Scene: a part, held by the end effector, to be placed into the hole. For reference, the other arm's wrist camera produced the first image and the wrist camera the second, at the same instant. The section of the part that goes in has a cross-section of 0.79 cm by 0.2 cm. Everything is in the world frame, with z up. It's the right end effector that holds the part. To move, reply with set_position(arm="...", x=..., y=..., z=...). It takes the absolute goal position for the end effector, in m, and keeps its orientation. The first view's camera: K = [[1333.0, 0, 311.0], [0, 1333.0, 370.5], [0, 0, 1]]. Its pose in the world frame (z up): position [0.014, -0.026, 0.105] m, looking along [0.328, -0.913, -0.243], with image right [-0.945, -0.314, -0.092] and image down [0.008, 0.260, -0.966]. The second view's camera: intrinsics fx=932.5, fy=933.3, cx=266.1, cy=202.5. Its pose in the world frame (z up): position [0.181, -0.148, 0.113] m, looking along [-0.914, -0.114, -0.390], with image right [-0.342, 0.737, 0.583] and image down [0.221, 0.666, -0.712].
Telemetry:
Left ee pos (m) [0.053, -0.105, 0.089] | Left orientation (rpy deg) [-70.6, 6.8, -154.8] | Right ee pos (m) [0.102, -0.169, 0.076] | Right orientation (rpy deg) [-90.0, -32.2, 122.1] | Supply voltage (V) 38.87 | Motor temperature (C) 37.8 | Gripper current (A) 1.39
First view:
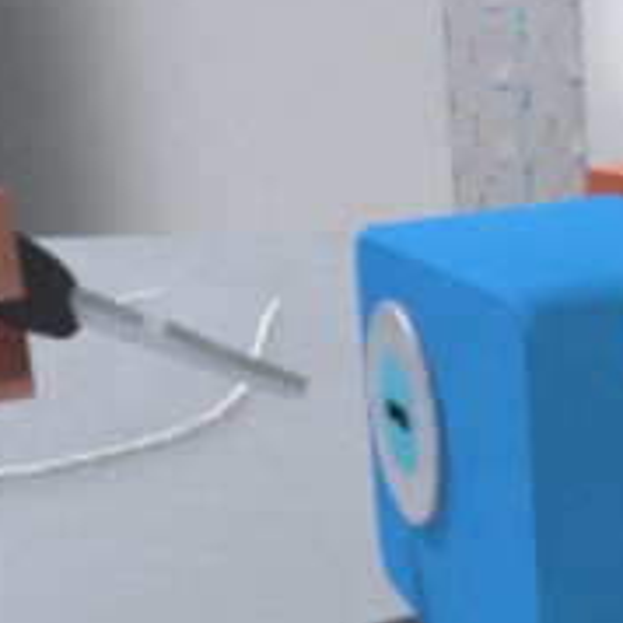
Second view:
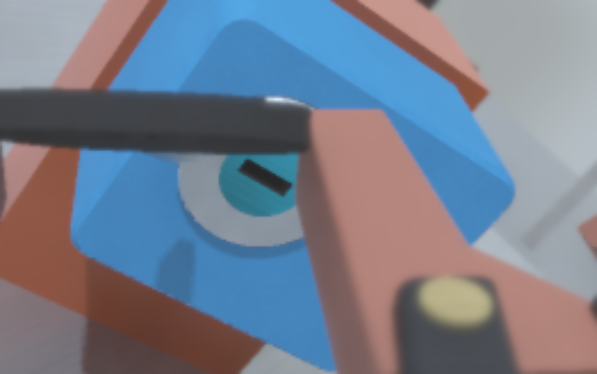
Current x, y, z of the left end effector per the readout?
[0.053, -0.105, 0.089]
